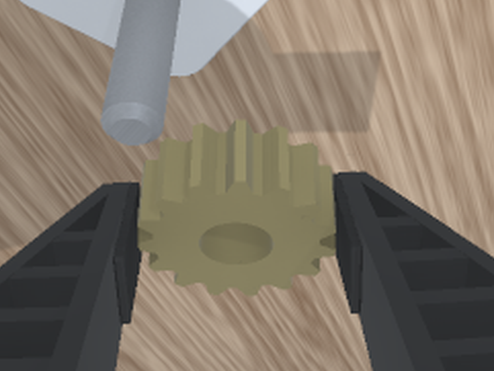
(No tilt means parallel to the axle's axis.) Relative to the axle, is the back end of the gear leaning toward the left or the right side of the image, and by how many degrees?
Toward the right side, 2 degrees
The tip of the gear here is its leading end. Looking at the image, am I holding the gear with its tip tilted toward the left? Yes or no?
Yes
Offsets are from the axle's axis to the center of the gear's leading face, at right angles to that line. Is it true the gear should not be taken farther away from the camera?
No
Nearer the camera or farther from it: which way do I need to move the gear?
Farther from it.
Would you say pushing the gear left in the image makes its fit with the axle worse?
No
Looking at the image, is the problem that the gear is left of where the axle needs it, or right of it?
It's right of it.
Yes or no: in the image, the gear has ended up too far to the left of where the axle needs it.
No
